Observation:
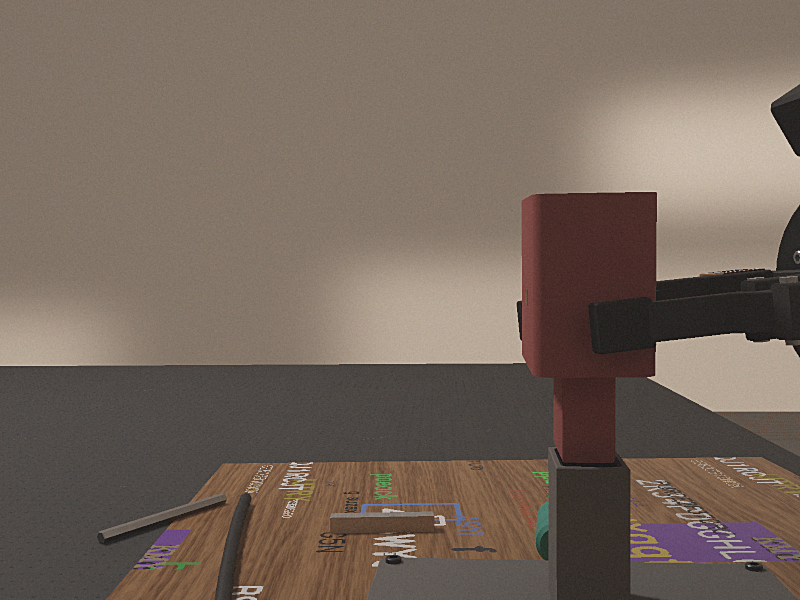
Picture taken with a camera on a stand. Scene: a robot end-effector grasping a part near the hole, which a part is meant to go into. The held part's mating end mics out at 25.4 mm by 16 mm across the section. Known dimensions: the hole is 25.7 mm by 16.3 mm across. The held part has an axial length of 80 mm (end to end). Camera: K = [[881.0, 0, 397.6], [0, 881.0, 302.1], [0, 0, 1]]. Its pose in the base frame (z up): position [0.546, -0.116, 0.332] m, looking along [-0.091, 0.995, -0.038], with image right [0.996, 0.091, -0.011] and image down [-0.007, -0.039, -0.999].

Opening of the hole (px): (586, 456)
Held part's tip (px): (583, 452)
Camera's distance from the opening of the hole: 28.6 cm
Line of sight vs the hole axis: 78°
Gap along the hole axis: 0.6 mm
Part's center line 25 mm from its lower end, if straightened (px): (583, 374)
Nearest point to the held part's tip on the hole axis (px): (586, 455)

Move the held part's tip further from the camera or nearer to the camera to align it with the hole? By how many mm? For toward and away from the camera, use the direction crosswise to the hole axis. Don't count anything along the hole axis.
2.9 mm nearer

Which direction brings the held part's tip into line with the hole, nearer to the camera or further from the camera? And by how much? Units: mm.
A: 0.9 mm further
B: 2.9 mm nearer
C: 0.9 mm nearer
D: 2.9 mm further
B

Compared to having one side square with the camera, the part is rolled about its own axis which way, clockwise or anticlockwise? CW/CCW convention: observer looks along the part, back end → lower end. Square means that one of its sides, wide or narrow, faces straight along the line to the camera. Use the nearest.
Anticlockwise

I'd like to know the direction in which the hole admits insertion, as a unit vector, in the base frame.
[0.00, 0.00, -1.00]

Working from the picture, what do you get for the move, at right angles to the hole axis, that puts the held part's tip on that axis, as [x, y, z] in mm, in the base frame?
[0.7, -3.0, 0.0]

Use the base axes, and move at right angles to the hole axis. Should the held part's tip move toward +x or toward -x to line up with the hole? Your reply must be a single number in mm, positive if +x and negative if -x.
+0.7

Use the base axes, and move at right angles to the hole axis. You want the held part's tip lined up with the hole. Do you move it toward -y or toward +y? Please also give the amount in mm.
3.0 mm -y

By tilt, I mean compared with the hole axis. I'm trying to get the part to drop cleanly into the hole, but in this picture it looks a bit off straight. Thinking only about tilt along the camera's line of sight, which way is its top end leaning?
Toward the camera

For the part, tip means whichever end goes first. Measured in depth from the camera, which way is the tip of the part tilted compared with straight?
Away from the camera

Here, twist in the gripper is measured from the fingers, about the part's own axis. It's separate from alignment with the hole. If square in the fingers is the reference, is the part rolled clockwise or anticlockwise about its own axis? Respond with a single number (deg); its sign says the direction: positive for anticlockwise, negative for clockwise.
-14

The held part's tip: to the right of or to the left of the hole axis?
Left
